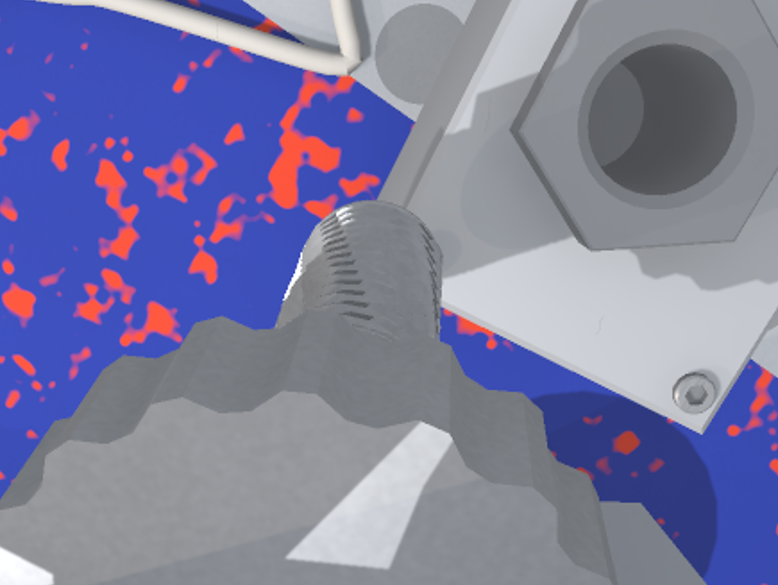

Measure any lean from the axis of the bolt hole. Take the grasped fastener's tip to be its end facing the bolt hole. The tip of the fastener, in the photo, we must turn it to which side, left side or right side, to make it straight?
left
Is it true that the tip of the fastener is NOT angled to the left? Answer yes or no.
yes
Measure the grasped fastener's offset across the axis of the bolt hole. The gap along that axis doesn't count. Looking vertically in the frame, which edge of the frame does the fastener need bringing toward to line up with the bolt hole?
The top edge
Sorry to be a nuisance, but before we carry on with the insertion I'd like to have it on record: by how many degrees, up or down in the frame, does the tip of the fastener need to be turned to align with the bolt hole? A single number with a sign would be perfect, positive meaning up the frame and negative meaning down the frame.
-11°
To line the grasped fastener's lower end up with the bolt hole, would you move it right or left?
Right
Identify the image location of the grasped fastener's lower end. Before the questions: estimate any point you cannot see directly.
(372, 265)
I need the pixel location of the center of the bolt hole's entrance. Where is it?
(665, 121)
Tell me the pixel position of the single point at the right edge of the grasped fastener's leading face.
(436, 267)
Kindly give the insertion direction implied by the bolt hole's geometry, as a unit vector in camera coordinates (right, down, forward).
[0.05, -0.28, 0.96]
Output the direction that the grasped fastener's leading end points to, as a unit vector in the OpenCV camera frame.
[0.13, -0.46, 0.88]
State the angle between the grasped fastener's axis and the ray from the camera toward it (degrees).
20
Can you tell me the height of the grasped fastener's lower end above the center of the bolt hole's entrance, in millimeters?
4.4
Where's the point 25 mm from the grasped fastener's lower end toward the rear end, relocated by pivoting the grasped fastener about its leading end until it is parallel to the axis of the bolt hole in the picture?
(375, 297)
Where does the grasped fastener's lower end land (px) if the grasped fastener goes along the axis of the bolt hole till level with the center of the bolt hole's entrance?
(371, 260)
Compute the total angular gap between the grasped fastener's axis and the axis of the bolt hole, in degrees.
12
